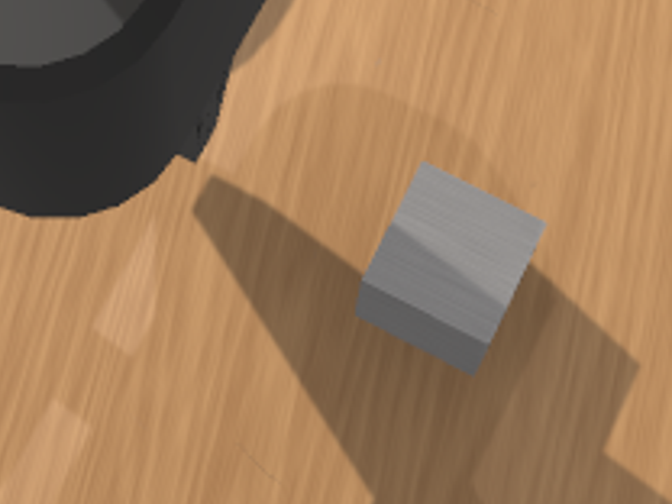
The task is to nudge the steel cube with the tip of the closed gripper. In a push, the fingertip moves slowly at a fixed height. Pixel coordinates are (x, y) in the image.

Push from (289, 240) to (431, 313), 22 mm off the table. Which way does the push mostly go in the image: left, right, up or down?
right

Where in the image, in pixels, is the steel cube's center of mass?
(448, 269)

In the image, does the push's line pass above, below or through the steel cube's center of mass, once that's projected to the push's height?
Below it

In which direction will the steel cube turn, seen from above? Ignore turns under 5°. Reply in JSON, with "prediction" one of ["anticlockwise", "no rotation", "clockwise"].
{"prediction": "anticlockwise"}
